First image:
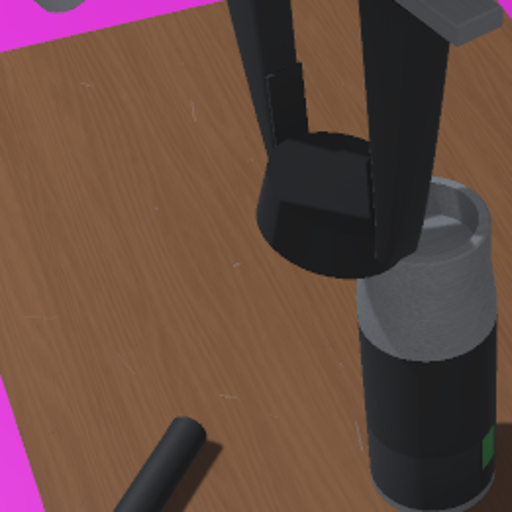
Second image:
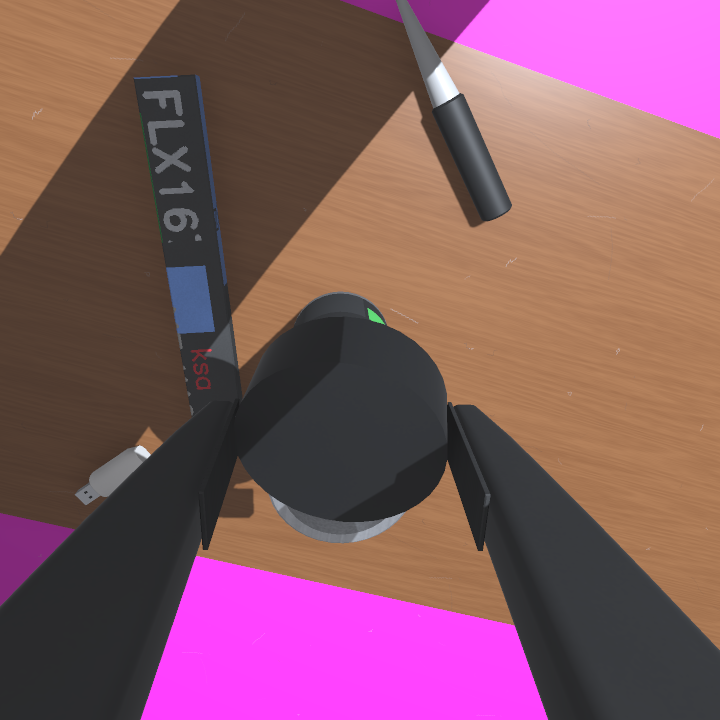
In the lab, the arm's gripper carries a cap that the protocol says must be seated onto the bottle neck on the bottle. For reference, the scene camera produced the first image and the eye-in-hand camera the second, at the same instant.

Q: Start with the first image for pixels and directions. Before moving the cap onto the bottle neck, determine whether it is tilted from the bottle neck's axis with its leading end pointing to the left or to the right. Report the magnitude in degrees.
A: Left, 16°
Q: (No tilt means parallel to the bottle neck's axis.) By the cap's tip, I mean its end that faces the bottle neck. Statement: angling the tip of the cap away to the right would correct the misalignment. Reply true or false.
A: true
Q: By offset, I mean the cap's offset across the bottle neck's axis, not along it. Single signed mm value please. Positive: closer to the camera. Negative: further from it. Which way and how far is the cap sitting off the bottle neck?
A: 18
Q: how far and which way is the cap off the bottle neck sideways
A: 28 mm left
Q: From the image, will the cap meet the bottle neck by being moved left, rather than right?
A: No
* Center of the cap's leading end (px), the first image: (332, 226)
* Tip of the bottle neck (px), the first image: (423, 218)
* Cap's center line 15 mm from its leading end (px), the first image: (343, 188)
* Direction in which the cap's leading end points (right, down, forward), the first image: [-0.30, 0.67, 0.67]
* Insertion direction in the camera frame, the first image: [-0.03, 0.67, 0.74]
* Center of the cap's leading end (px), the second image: (349, 399)
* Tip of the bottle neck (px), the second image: (341, 483)
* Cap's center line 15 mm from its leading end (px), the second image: (340, 442)
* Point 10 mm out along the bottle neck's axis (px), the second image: (342, 505)
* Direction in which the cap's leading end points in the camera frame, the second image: [0.12, -0.56, 0.82]
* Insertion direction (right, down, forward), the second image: [-0.04, -0.36, 0.93]
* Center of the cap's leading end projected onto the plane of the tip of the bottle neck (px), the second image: (348, 375)
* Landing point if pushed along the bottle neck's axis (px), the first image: (335, 262)
